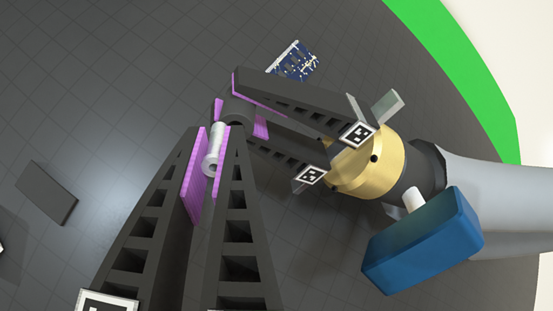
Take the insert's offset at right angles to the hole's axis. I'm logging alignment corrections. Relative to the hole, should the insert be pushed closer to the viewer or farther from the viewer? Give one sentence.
It should be pushed farther from the viewer.

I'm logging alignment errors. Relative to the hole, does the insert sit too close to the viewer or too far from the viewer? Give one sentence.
It sits too close to the viewer.

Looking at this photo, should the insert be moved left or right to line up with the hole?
It should be moved right.

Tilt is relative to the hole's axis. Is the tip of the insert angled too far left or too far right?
Too far left

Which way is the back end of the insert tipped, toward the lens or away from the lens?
Toward the lens

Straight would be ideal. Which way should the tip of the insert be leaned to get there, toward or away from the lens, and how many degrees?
Toward the lens, 7°
